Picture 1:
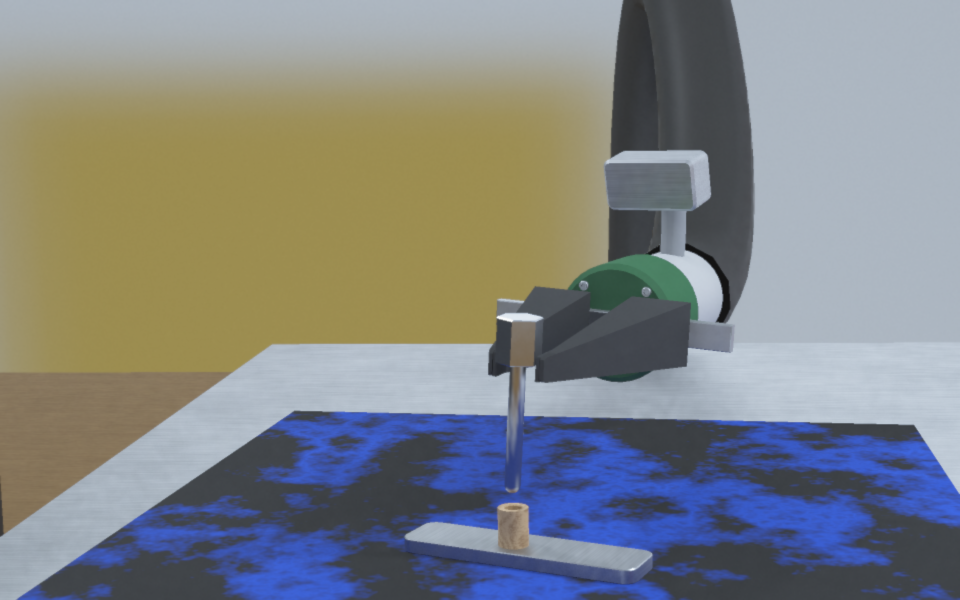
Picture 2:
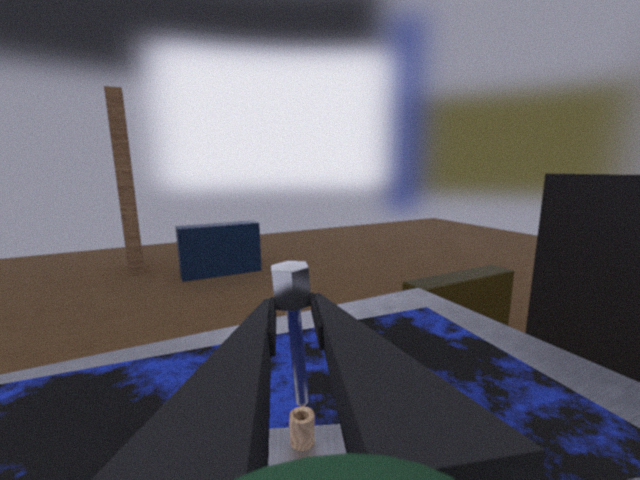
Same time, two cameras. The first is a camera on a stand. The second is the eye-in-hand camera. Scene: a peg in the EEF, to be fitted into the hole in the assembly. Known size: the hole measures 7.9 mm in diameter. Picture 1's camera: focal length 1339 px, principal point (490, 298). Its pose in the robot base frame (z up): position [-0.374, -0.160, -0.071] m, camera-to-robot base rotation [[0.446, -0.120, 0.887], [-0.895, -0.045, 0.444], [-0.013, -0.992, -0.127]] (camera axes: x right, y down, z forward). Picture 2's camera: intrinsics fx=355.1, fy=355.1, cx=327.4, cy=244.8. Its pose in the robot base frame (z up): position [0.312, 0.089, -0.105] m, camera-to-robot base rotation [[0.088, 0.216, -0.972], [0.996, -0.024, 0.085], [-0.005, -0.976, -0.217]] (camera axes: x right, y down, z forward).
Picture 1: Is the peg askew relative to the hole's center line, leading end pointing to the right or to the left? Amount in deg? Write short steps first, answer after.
Leading end at (512, 492)
50 mm back along its center line: (517, 381)
If it were straight, that would be at (510, 380)
The difference has a component of 6.3 px to the right
At about 2.3 px/mm, that's 6.3 / 2.3 = 2.7 mm
Its back end leans asin(2.7 / 50) = 3° that way, so its leading end points to the left
So: 3° left
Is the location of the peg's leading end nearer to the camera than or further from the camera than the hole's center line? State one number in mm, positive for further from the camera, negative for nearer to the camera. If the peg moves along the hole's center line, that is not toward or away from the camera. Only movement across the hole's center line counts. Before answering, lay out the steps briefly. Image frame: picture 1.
Picture 1: leading end at (512, 492), hole at (513, 507)
Picture 2: leading end at (302, 404), hole at (301, 414)
Let g be the gap along the axis, d the offset away from picture 1's camera, and s the offset to the right in picture 1
s ≈ -0.3 mm
In picture 1 it looks 6.4 mm out along the axis: 0.96 g + 0.28 d = 6.4
In picture 2 it looks 4.8 mm out along the axis: 0.79 g - 0.55 d - 0.27 s = 4.8
Solving: g = 6.5 mm, d = 0.7 mm
So: 0.7
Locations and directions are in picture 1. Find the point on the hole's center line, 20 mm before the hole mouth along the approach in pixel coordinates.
(512, 462)
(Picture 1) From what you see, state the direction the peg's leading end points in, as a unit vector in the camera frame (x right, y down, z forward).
[-0.04, 0.99, 0.16]
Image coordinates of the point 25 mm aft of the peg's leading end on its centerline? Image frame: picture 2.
(298, 363)
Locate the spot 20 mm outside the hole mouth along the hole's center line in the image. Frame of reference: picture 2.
(301, 382)
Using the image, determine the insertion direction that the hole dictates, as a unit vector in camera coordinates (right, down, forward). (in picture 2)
[0.01, 0.98, 0.22]
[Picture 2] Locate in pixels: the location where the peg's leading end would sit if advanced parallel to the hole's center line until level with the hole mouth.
(302, 415)
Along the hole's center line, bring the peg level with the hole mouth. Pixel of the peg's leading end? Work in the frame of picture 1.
(512, 506)
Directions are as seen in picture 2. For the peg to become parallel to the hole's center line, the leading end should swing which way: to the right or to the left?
left
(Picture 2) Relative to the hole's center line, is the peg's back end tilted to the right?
no
